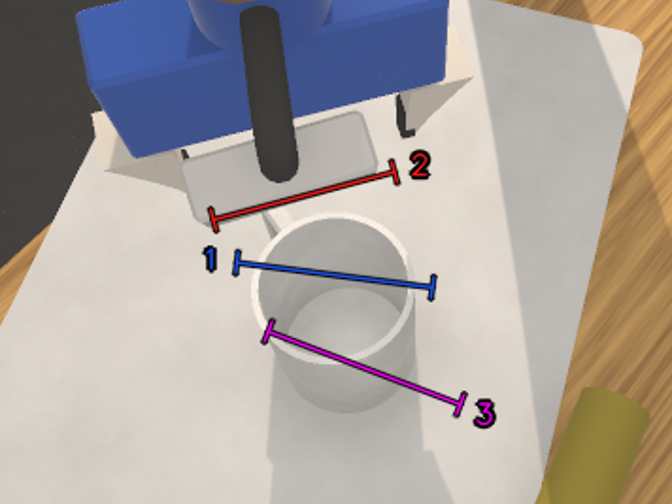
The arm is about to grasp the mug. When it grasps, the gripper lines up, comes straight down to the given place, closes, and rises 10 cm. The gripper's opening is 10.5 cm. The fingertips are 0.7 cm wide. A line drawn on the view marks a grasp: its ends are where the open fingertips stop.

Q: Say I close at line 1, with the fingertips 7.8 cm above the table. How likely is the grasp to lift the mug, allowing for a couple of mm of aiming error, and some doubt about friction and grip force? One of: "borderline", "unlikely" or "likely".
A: likely
